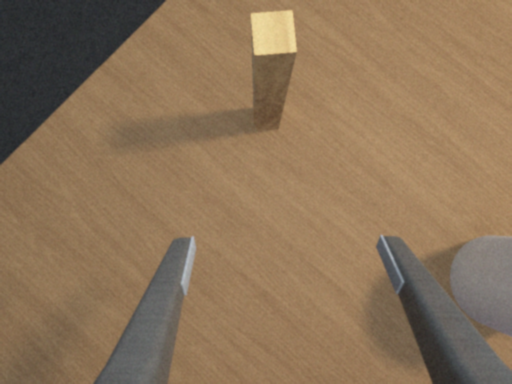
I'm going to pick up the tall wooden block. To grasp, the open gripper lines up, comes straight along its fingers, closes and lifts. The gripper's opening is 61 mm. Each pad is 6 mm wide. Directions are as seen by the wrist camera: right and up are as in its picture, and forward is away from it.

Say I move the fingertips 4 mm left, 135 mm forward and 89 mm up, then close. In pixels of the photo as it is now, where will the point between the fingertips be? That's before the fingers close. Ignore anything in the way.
(263, 101)

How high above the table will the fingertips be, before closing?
46 mm

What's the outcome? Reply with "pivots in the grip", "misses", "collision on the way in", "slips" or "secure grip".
secure grip
